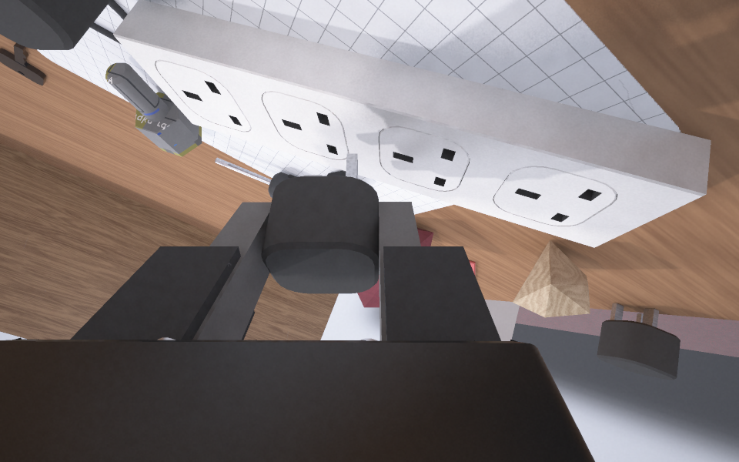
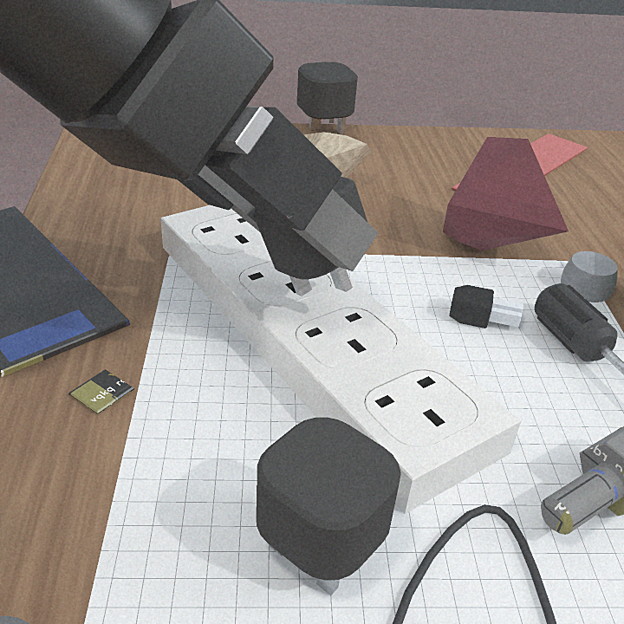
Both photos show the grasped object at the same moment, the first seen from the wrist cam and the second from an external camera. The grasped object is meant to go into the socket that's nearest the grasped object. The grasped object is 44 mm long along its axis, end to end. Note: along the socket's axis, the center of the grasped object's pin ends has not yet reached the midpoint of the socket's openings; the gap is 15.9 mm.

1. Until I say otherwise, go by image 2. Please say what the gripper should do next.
Tilt the grasped object's tail end 23 deg right and 7 deg towards the camera, pivoting on its tip. Shift the grasped object 0.0074 m right and 0.0157 m towards the camera. Then guide it straight in.
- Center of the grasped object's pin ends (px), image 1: [331, 177]
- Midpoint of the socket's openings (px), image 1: [307, 129]
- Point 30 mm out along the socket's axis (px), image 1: [278, 190]
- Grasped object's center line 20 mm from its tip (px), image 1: [328, 216]
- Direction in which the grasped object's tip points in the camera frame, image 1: [0.01, -0.85, 0.52]
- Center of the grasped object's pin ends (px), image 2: [335, 285]
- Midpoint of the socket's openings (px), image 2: [346, 336]
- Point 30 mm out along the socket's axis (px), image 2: [352, 280]
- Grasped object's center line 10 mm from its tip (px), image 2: [328, 265]
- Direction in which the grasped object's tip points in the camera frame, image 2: [0.33, 0.84, 0.44]
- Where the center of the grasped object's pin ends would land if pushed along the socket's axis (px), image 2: [332, 313]
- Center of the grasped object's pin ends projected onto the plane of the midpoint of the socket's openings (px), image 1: [345, 145]
